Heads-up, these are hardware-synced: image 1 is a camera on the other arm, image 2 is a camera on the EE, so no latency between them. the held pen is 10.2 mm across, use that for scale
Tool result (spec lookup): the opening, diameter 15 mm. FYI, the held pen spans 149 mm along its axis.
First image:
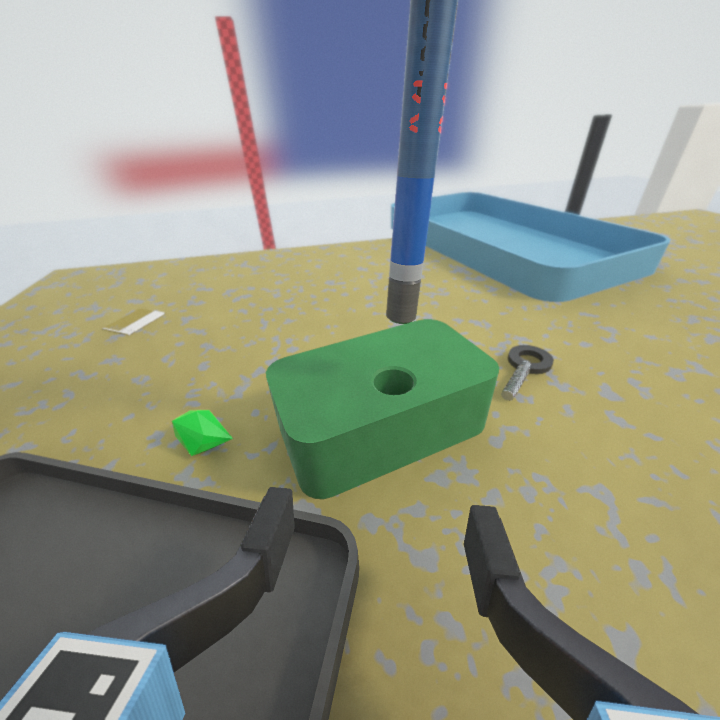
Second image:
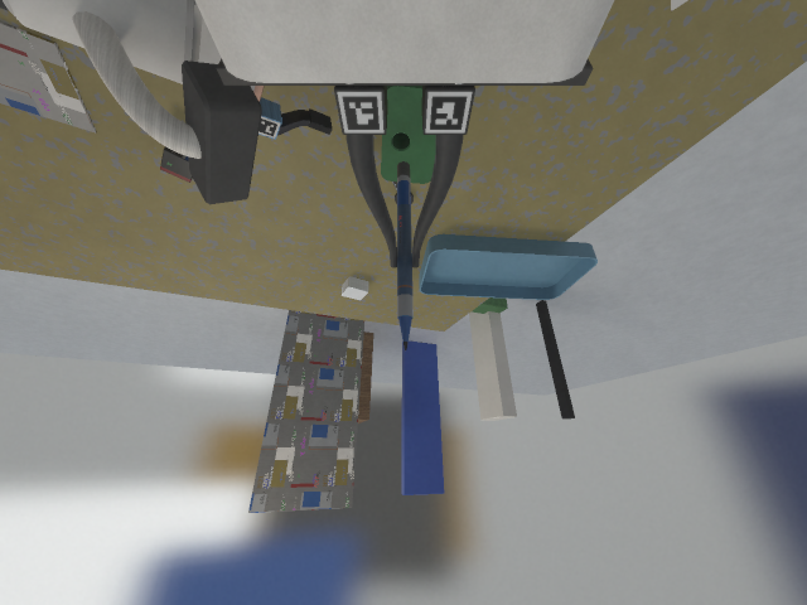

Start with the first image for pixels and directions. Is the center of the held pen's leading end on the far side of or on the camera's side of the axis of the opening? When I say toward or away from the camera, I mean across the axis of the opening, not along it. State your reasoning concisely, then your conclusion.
The first image: leading end at [400, 318], opening at [393, 379]
The second image: leading end at [403, 165], opening at [401, 142]
Let g be the gap along the axis, d the offset away from the first image's camera, and s the offset to the right in the first image
s ≈ 1.9 mm
In the first image it looks 20.8 mm out along the axis: 0.77 g + 0.64 d - 0.01 s = 20.8
In the second image it looks 2.3 mm across the axis (right is positive): 0.82 d - 0.57 s = 2.3
Solving: g = 23.6 mm, d = 4.1 mm
Answer: Far side

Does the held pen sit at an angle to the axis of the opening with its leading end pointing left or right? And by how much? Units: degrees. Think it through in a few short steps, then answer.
Leading end at [400, 318]
50 mm back along its center line: [419, 143]
If it were straight, that would be at [406, 144]
The difference has a component of 12.7 px right
At about 3.97 px/mm, that's 12.7 / 3.97 = 3.2 mm
Its tail end leans asin(3.2 / 50) = 4° that way, so its leading end points left
Answer: 4° left

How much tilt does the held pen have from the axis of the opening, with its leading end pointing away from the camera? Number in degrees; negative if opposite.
-3
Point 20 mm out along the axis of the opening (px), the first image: [394, 334]
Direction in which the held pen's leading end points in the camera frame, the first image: [-0.03, 0.83, 0.55]
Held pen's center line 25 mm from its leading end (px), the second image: [403, 190]
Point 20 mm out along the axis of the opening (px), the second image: [400, 158]
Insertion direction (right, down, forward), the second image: [0.00, -0.88, 0.47]
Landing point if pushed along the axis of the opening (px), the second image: [403, 146]
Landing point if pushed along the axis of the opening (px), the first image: [398, 373]
